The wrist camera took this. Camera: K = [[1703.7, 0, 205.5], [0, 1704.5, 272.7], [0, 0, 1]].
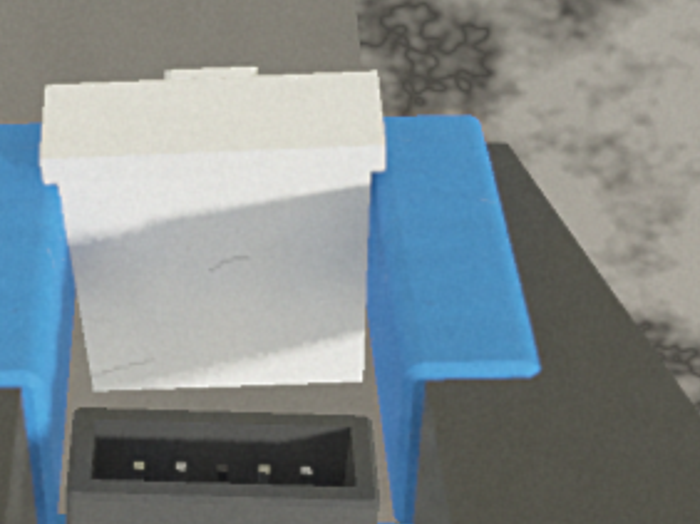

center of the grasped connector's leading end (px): (227, 355)
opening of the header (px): (223, 452)
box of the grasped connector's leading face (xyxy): [94, 318, 362, 393]
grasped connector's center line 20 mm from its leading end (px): (214, 152)
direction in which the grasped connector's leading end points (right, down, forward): [0.05, 0.64, 0.77]
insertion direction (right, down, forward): [-0.04, 0.78, 0.62]
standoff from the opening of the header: 8.9 mm
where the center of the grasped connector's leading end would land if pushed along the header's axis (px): (221, 449)

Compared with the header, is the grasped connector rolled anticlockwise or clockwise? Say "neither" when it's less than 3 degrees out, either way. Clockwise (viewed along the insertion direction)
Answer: neither

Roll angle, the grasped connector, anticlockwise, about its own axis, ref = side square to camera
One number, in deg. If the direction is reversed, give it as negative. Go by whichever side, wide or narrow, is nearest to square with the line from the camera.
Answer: -2

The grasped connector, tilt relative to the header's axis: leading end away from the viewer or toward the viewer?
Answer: away

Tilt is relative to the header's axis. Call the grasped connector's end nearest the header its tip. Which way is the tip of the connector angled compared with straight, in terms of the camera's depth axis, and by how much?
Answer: Away from the camera, 12°

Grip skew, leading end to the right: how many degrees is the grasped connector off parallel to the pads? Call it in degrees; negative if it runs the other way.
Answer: 2

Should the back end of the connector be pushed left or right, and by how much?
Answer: Right, 4°

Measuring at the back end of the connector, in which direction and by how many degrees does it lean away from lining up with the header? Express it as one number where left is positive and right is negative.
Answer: +4°
